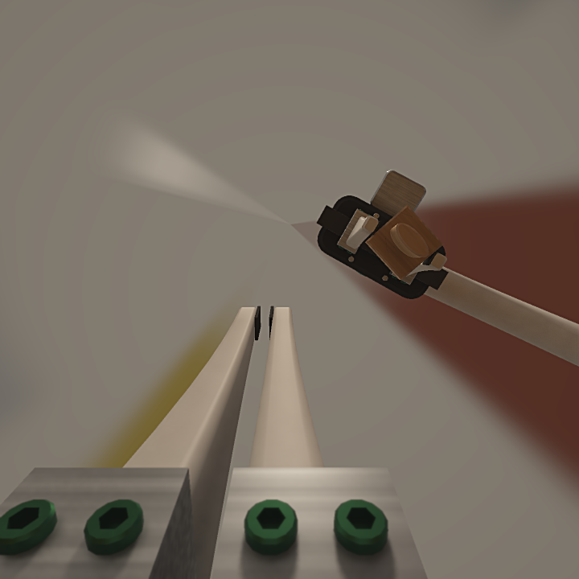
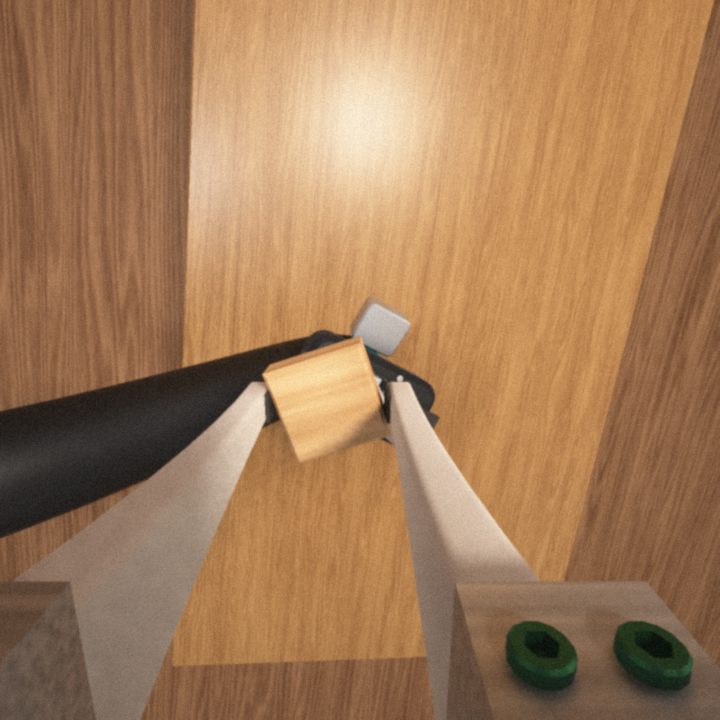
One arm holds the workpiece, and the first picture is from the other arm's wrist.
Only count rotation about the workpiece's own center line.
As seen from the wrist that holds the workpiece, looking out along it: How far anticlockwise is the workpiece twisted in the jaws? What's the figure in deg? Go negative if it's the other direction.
+18
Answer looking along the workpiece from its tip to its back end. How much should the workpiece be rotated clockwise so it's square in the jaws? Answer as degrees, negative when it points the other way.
-18
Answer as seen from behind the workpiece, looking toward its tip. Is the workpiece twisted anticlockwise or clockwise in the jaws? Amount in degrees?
anticlockwise, 18°
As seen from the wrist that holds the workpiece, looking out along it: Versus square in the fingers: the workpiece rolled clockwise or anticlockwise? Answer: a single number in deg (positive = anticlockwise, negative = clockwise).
+18
